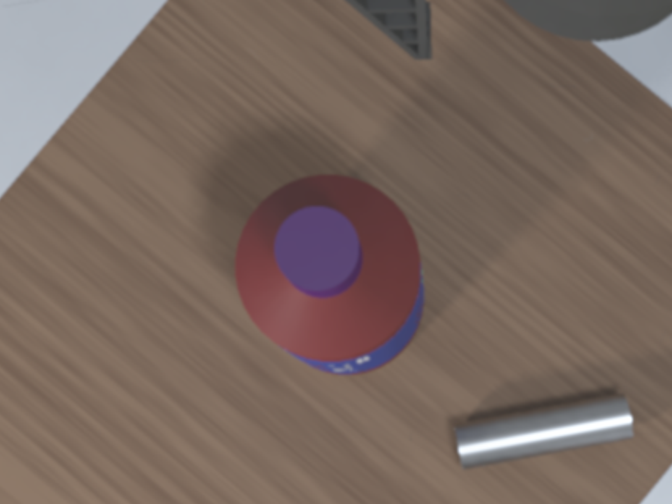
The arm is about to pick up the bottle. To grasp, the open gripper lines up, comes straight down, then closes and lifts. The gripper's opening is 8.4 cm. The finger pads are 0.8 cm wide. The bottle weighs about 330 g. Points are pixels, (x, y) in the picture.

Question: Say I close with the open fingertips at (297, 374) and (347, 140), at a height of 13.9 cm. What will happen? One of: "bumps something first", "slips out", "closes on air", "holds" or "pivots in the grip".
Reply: holds
